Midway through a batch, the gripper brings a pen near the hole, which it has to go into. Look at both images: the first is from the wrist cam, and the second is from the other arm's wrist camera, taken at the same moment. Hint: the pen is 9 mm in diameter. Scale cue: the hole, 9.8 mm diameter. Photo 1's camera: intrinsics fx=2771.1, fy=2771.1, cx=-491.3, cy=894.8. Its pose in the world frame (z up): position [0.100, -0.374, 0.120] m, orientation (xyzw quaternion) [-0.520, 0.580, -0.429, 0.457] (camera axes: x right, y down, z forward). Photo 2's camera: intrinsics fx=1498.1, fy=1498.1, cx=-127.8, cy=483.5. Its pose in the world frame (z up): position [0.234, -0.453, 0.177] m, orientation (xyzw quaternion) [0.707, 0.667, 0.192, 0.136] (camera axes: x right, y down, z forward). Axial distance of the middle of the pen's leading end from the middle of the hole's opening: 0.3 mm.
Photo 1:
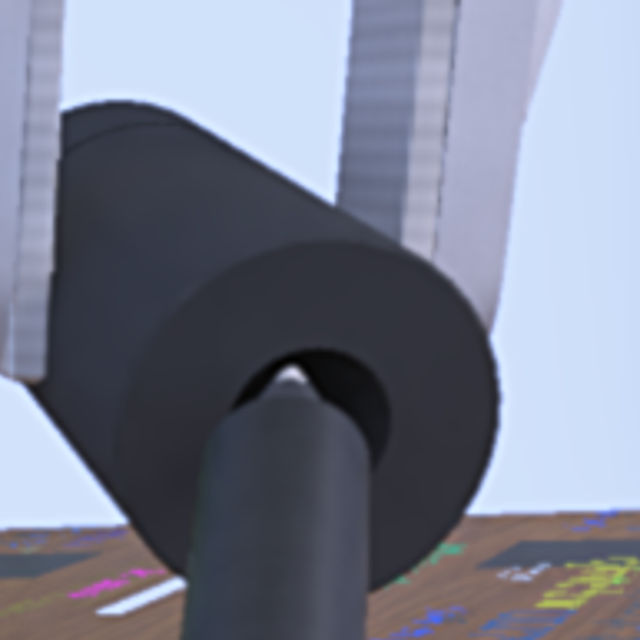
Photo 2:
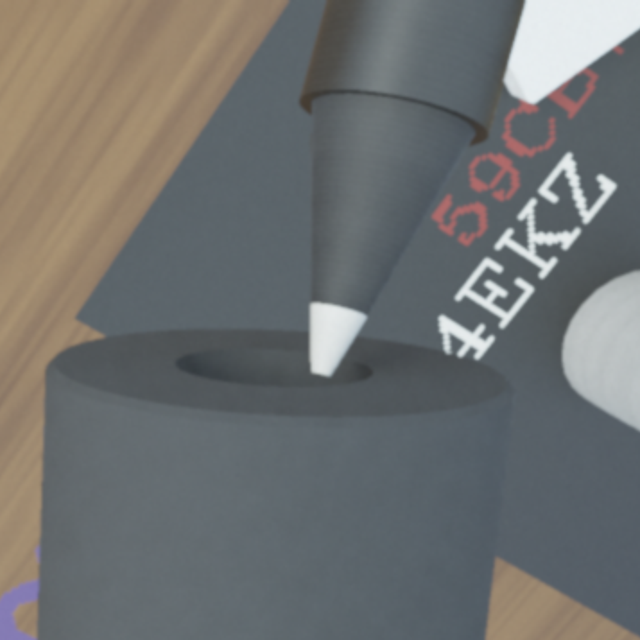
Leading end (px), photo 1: (291, 375)
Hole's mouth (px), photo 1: (308, 429)
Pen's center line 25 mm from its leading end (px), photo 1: (277, 574)
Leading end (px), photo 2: (320, 374)
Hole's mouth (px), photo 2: (272, 366)
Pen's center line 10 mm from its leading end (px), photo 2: (376, 174)
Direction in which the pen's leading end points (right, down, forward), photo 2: [-0.25, 0.97, 0.06]
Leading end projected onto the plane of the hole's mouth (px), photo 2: (320, 380)
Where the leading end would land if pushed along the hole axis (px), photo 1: (289, 374)
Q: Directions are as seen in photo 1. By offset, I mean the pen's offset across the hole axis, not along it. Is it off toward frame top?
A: Yes
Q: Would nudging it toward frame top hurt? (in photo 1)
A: Yes
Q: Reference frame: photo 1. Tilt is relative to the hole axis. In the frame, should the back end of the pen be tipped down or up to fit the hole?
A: up
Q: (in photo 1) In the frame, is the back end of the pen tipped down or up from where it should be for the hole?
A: down
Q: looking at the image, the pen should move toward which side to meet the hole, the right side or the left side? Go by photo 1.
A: the right side
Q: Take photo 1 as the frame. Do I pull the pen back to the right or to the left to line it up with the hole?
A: right
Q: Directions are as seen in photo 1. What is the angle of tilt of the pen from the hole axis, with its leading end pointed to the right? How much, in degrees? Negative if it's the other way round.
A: 15
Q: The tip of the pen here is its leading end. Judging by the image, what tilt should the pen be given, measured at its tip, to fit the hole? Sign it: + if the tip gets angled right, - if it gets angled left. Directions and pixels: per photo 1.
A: -15°
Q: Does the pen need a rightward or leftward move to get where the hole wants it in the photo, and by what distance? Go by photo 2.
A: Leftward, 2.4 mm
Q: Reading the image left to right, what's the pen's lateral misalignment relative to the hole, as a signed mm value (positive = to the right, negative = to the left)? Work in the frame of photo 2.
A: +2.4 mm
